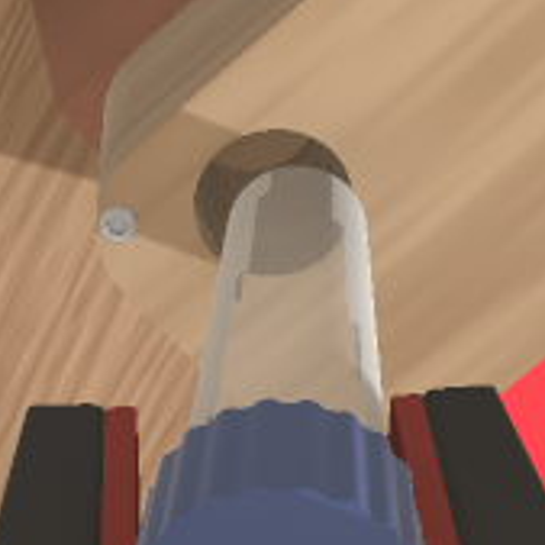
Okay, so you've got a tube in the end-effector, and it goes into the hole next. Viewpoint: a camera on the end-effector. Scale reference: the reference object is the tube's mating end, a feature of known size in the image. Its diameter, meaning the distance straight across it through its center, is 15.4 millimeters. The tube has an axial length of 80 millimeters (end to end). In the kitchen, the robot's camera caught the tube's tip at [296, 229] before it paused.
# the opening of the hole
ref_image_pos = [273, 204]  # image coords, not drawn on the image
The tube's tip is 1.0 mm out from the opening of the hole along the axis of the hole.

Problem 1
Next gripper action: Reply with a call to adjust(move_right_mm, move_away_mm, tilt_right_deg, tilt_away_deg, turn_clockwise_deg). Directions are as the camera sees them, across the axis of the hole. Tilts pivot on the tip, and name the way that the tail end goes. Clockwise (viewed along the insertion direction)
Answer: adjust(-1.9, -3.2, 5, 5, 0)

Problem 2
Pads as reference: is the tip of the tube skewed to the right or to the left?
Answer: Right

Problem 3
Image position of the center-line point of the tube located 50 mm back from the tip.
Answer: [287, 420]

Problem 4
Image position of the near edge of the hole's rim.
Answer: [256, 131]

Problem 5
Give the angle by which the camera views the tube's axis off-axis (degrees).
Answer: 18 degrees

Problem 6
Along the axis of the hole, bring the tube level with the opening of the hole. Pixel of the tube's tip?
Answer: [296, 225]

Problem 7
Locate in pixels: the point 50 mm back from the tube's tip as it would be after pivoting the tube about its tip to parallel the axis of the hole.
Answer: [353, 454]
